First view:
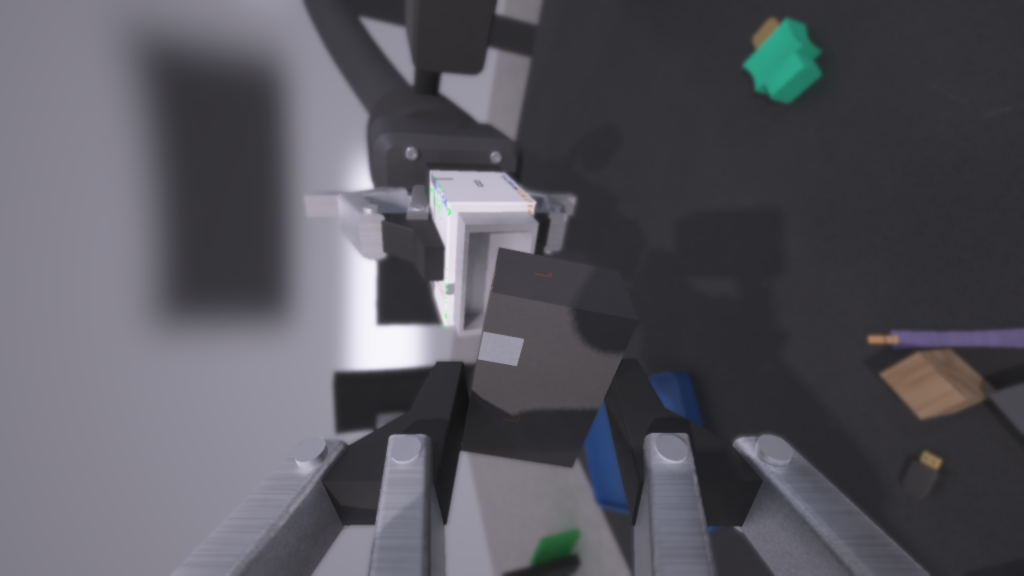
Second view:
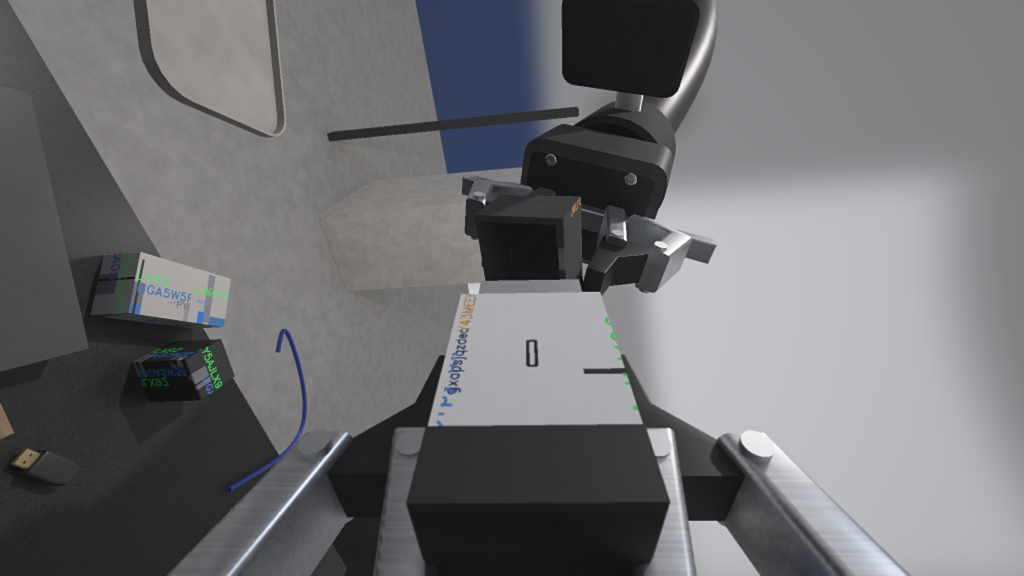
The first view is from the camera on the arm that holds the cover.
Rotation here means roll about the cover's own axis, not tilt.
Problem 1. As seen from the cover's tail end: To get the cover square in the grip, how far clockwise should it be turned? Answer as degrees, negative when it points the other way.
-14
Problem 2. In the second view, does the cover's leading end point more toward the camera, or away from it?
toward
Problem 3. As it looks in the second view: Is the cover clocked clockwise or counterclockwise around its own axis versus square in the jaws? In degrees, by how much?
counterclockwise, 14 deg
